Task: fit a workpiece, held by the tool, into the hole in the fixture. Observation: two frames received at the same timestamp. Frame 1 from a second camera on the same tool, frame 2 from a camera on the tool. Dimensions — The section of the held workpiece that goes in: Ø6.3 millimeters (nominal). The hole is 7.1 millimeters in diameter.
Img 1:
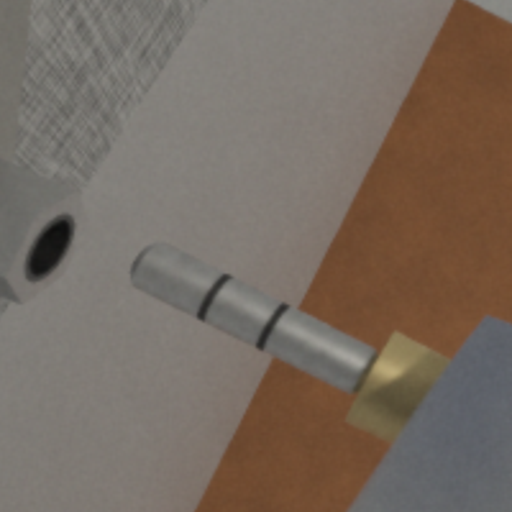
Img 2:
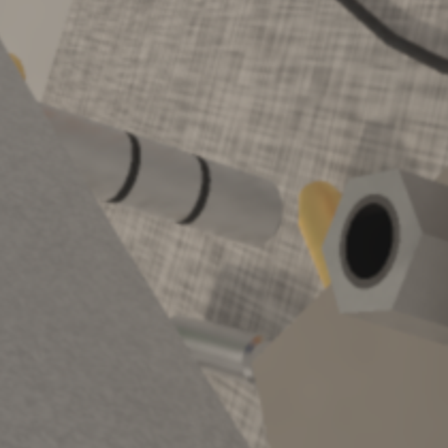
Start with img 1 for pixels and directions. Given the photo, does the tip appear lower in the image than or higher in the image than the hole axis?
higher
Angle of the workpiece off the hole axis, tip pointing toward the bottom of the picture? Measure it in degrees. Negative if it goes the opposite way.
-4.7
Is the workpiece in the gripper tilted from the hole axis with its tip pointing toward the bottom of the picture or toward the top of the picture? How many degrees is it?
4.7° up
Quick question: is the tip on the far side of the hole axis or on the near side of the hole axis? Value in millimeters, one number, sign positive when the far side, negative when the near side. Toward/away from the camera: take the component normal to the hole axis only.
0
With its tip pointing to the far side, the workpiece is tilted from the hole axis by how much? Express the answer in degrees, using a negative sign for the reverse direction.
0.4
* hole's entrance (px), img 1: (50,247)
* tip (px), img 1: (142,260)
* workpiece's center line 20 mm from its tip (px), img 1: (296,338)
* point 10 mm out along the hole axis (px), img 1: (136,282)
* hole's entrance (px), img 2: (369,240)
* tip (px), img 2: (267,215)
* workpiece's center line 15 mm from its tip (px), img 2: (134,172)
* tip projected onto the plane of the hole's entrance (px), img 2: (351,242)
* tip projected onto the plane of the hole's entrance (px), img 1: (60,227)
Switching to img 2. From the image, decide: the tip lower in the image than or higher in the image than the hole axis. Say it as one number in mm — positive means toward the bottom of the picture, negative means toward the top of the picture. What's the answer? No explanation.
1
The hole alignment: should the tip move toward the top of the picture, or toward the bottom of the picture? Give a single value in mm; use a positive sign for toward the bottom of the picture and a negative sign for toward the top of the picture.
-1
